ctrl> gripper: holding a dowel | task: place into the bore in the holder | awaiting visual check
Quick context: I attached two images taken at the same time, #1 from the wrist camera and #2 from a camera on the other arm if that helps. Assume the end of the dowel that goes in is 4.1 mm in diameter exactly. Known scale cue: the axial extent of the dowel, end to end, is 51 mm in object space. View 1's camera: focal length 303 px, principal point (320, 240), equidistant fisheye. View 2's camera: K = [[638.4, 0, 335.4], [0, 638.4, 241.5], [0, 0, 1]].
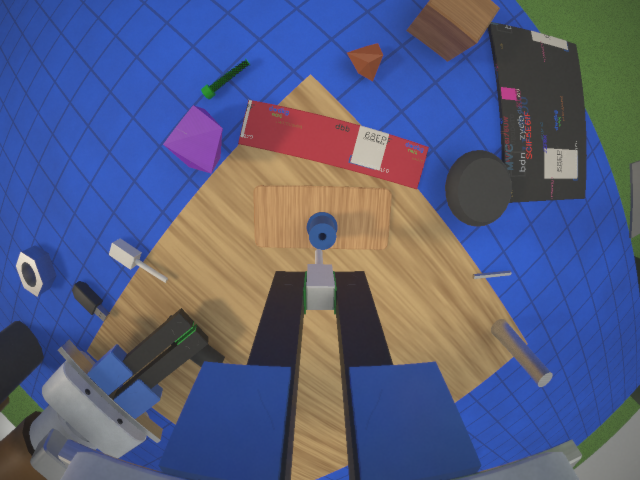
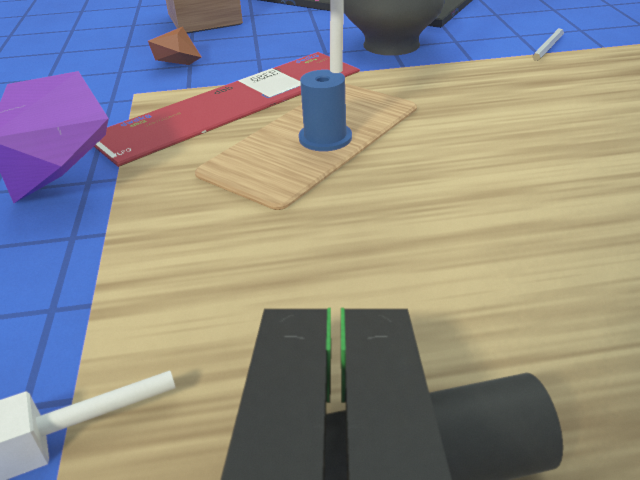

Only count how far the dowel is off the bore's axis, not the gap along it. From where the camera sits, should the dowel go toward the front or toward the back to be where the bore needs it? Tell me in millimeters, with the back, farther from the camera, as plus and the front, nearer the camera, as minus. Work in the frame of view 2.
+6.2 mm
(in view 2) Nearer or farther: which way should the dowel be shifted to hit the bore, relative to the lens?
Farther
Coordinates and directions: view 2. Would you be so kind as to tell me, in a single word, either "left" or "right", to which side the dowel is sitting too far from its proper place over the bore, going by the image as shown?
right
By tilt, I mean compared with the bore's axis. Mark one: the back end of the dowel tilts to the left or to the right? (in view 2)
right
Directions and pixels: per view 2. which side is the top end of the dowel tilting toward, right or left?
right
